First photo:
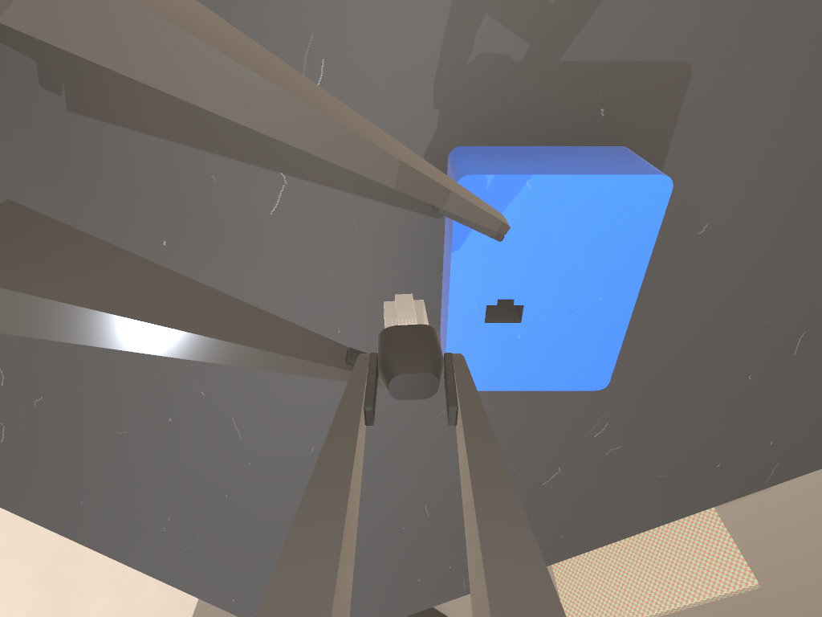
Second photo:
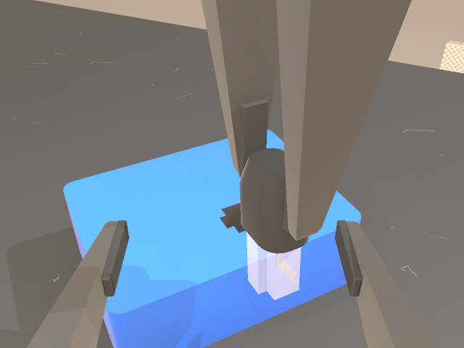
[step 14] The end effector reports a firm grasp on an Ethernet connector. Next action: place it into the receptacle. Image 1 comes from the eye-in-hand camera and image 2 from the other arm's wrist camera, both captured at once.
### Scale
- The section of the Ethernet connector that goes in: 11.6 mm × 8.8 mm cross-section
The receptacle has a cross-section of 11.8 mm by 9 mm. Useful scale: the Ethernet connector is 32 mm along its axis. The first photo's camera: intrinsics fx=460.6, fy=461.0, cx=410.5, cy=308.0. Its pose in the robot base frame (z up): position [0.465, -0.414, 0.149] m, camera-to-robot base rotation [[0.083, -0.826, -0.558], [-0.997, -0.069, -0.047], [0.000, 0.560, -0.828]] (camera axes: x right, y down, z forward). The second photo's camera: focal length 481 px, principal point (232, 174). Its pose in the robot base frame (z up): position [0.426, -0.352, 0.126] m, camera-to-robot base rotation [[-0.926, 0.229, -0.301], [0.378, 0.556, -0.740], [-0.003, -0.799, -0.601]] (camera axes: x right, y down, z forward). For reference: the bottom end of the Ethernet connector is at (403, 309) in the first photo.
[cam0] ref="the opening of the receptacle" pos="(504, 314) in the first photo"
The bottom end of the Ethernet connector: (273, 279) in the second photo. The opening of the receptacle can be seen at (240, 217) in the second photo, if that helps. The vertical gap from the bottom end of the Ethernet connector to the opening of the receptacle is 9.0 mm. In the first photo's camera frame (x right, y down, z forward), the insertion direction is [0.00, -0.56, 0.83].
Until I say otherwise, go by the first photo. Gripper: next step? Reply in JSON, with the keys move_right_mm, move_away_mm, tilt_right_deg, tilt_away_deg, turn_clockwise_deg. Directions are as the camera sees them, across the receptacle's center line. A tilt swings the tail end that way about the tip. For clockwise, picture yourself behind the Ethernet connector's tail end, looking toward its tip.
{"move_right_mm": 30.0, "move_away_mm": 13.2, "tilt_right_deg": -5, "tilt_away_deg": -1, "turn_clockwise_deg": 0}
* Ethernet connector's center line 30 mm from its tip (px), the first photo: (413, 380)
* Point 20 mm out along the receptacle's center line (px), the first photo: (515, 354)
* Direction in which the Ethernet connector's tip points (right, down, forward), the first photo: [-0.09, -0.56, 0.82]
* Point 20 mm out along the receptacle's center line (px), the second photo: (240, 163)
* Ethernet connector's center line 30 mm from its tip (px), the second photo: (274, 172)
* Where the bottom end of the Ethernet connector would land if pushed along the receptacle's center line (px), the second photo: (271, 303)
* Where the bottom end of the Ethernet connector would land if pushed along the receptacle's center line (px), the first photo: (404, 293)
